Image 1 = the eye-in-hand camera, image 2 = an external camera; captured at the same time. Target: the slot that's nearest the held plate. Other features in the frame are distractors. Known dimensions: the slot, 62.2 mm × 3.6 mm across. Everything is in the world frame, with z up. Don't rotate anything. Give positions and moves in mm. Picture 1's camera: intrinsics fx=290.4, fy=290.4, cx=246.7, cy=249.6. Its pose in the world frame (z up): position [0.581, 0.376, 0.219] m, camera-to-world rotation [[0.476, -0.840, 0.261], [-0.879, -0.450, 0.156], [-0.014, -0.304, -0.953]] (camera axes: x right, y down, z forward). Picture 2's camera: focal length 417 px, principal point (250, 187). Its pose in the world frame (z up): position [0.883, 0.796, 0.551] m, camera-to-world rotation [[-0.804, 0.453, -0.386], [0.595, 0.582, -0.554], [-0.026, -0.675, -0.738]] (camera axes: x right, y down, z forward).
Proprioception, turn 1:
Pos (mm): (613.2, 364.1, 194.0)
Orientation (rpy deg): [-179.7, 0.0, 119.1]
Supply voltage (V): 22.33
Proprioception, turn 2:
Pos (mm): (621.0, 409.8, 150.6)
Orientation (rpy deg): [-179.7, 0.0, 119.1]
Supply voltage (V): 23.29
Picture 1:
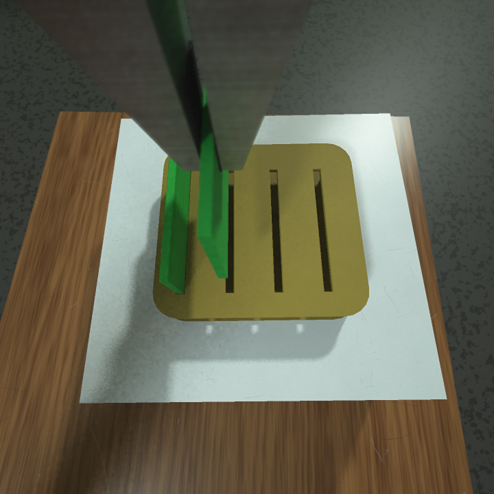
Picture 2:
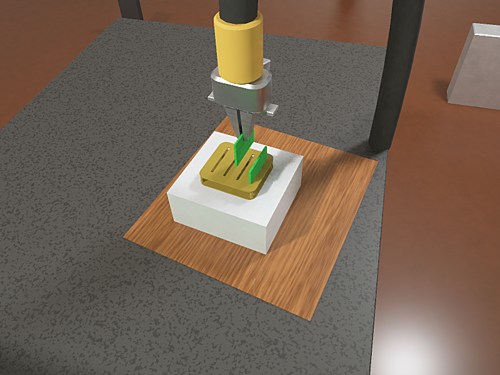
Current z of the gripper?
150.6 mm
